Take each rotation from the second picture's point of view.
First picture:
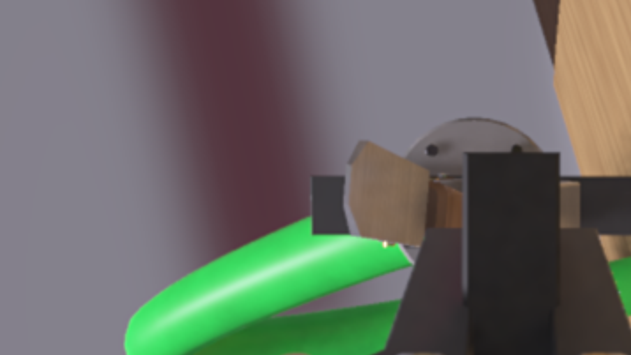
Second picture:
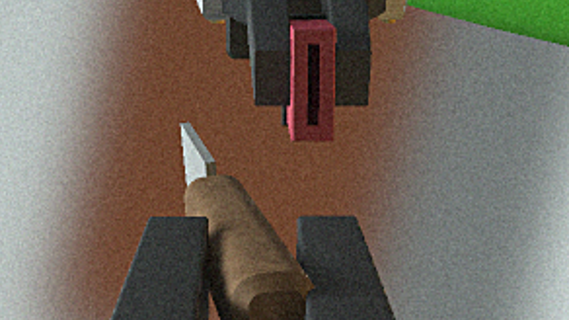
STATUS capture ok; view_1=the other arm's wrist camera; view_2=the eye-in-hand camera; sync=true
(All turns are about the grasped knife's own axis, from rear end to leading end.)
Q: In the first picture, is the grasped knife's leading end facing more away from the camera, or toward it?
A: Toward

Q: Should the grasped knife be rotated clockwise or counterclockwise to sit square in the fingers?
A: Clockwise

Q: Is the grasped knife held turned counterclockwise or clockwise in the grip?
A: Counterclockwise
